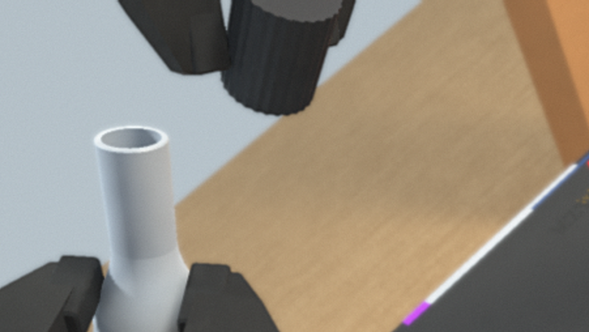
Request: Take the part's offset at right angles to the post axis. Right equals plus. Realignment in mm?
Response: -22 mm
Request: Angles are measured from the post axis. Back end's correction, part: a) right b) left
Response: b
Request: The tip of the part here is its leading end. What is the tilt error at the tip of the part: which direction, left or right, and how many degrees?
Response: Left, 8.6°
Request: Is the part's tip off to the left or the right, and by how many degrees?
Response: The left, 8.6°
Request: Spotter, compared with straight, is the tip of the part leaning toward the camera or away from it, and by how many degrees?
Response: Away from the camera, 22.3°
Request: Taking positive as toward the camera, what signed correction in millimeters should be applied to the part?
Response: +17 mm
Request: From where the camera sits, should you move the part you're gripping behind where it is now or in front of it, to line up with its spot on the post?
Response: In front
